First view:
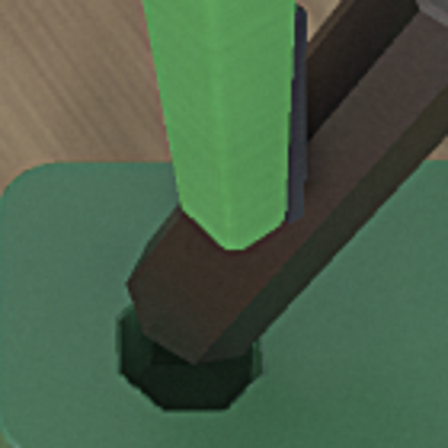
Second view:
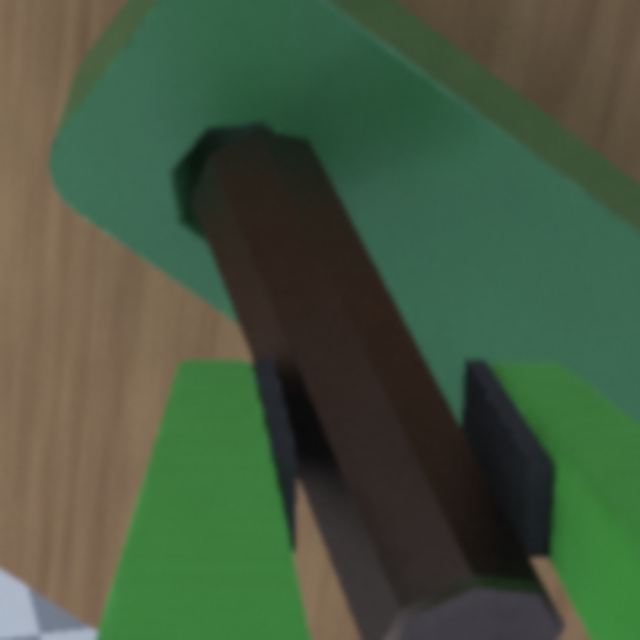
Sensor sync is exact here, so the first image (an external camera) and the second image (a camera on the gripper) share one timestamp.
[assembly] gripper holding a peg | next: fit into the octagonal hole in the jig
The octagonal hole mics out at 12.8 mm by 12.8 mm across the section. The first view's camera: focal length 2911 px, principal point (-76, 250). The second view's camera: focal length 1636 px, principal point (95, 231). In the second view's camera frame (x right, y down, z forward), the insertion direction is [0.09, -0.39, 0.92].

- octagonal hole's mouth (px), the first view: (190, 345)
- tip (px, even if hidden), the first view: (193, 300)
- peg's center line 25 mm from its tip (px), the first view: (304, 171)
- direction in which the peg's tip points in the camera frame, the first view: [-0.29, 0.44, 0.85]
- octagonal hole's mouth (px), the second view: (243, 189)
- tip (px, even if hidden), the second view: (259, 186)
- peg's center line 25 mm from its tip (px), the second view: (333, 349)
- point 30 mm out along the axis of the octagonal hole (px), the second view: (241, 326)
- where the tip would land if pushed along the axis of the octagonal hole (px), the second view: (259, 171)
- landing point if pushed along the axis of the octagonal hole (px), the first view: (190, 321)

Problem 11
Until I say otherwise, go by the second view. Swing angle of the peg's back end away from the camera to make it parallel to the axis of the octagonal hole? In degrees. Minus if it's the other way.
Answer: -12

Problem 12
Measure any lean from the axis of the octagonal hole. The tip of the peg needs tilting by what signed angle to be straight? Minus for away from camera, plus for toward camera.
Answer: -12°

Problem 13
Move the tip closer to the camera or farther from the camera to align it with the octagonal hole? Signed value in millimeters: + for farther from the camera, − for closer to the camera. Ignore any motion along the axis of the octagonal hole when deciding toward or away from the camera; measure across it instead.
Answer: 1.9

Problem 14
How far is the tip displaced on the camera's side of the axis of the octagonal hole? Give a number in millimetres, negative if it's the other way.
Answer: 1.9

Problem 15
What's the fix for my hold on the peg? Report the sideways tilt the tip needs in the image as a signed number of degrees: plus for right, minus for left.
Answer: 14°

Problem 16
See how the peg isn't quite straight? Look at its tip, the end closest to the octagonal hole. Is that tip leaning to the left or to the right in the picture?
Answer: Left

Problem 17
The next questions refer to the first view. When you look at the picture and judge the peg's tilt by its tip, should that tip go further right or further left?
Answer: The tip should go further right.

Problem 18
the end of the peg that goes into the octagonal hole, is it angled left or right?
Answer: left
